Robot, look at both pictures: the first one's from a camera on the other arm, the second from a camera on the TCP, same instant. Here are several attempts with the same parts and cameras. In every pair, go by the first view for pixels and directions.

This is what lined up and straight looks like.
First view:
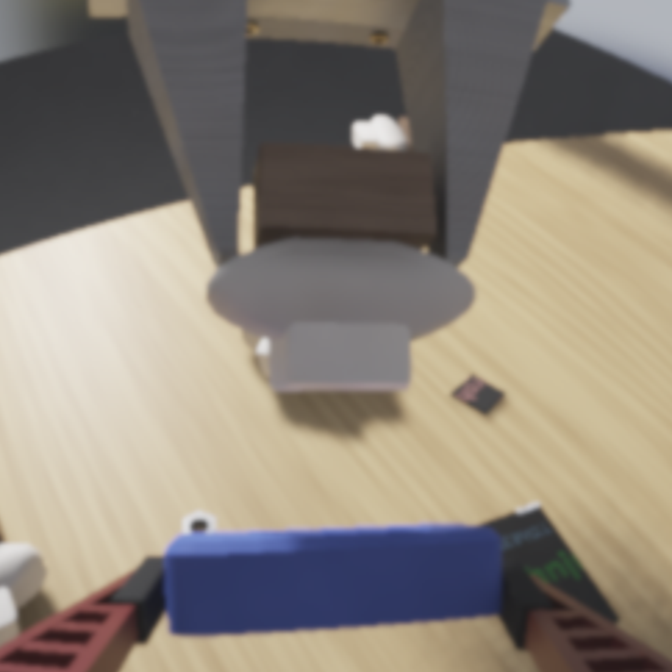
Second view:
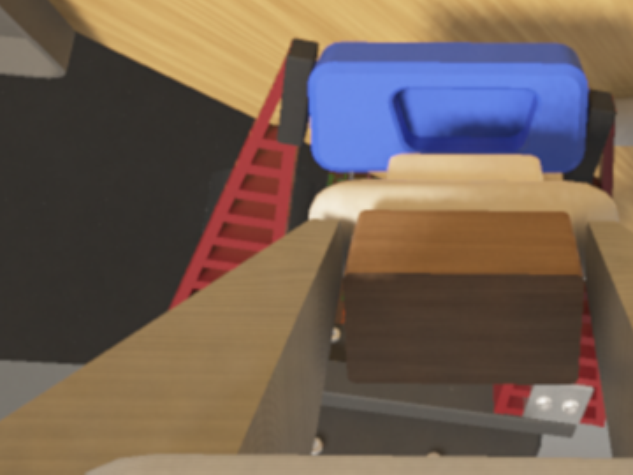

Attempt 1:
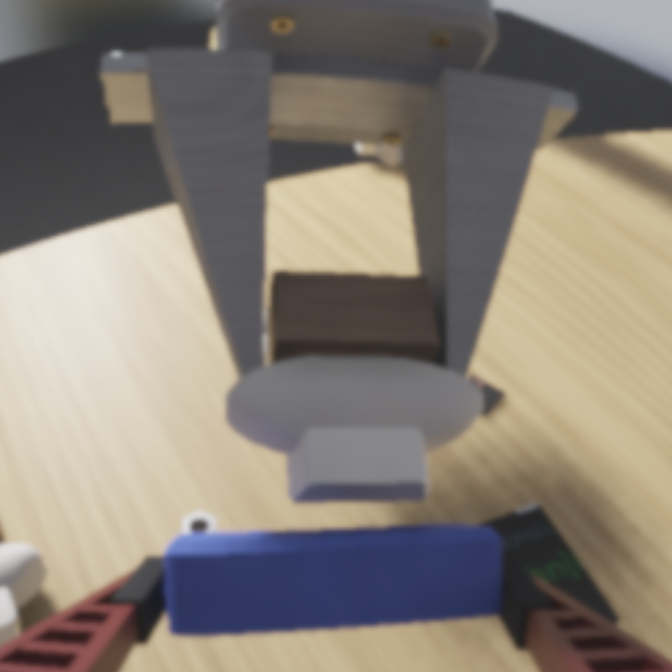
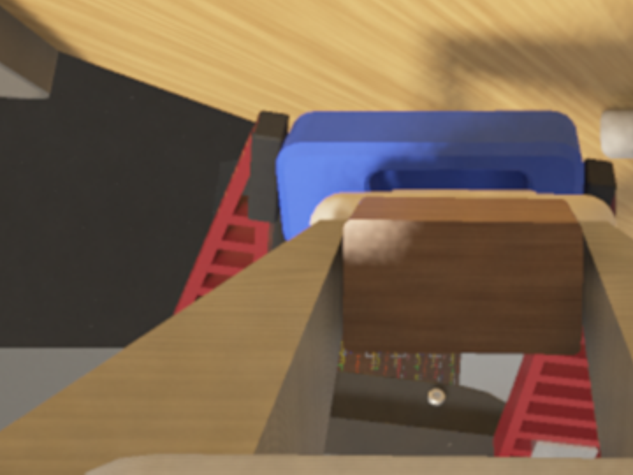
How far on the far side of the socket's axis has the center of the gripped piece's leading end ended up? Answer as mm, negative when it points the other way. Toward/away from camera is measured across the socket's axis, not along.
2.2
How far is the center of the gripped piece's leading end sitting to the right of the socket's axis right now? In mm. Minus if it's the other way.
2.9
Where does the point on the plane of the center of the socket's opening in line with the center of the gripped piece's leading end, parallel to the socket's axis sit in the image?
[365, 529]
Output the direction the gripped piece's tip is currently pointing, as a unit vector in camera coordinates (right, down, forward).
[0.07, 0.93, -0.35]

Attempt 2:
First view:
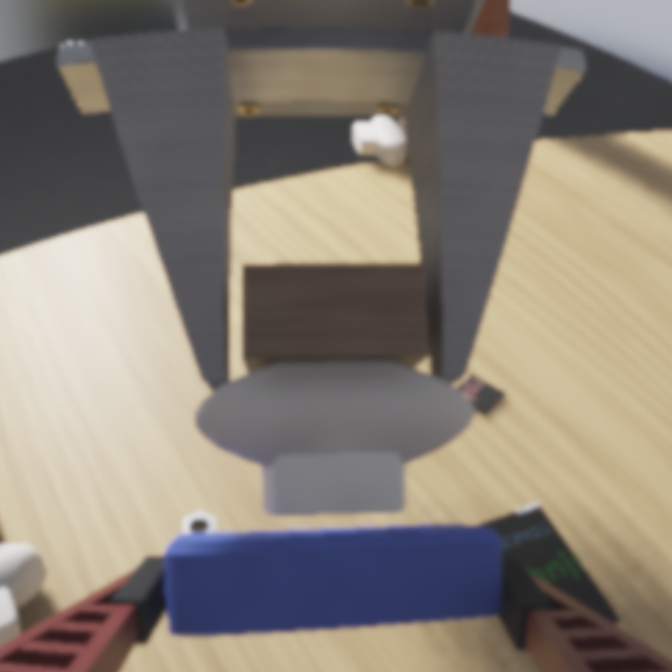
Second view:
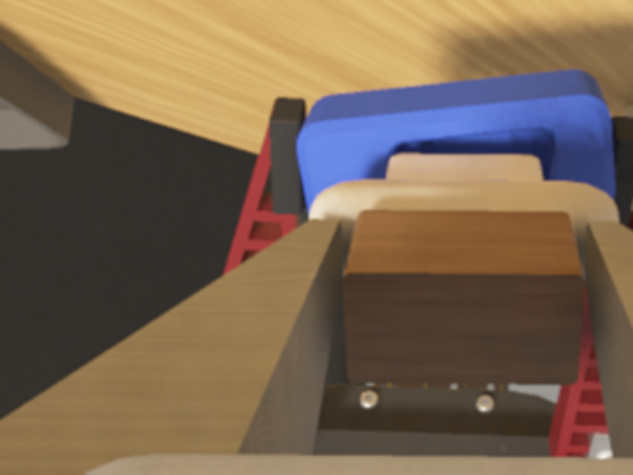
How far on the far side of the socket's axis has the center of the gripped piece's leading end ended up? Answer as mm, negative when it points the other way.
-0.2
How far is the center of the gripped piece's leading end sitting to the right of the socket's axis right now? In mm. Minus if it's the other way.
-2.3
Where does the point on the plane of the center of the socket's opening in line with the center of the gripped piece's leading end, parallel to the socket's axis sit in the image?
[337, 531]
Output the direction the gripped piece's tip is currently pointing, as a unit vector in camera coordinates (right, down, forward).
[0.03, 1.00, 0.01]
